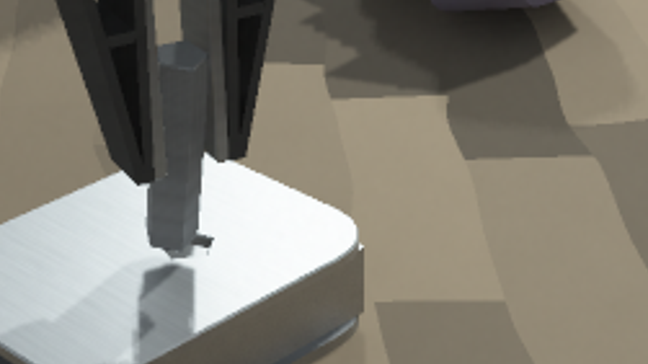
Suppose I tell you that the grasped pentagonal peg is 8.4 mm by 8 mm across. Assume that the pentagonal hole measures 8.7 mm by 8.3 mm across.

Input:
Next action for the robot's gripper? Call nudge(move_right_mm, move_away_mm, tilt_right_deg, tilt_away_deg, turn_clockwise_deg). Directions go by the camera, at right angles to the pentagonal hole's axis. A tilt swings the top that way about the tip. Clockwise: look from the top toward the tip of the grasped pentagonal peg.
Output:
nudge(2.5, 3.1, -6, 9, -16)
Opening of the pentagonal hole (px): x=186, y=244
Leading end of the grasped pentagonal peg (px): x=170, y=237
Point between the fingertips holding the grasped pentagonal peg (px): x=178, y=158
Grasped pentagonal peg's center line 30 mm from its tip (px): x=179, y=75
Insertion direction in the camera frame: [0.02, 0.83, 0.56]
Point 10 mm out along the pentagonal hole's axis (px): x=183, y=190
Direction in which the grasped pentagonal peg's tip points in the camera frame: [-0.10, 0.74, 0.67]
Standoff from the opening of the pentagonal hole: 3 mm
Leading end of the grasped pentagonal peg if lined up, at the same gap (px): x=185, y=226
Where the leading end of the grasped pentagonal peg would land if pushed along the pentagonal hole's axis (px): x=171, y=255
